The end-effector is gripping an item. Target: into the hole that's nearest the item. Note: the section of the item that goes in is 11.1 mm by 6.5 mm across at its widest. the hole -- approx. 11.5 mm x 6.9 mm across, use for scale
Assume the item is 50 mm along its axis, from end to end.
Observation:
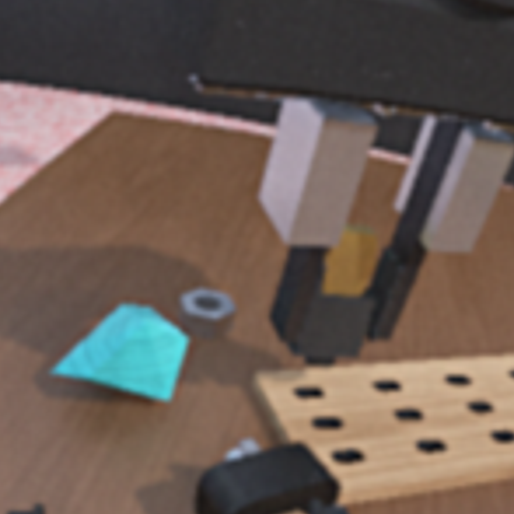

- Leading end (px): (319, 362)
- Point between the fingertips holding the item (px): (329, 331)
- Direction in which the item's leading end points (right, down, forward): [-0.13, 0.78, 0.61]
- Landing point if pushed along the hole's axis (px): (312, 389)
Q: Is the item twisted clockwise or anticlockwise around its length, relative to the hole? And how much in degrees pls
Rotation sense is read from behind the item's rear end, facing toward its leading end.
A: Can't tell exactly from this view: probably between 21 degrees clockwise and 24 degrees anticlockwise. I'd look again from closer, or from another side.
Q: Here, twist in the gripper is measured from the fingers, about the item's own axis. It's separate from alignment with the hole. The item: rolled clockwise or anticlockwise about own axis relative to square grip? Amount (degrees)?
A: Unclear from this view: probably between 38 degrees clockwise and 6 degrees anticlockwise. A closer look or another angle would help.
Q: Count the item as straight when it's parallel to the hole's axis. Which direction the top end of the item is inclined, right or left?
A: It is inclined to the right.
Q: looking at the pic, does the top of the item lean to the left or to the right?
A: right
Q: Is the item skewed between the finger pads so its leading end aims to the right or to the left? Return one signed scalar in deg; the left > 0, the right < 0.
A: 0
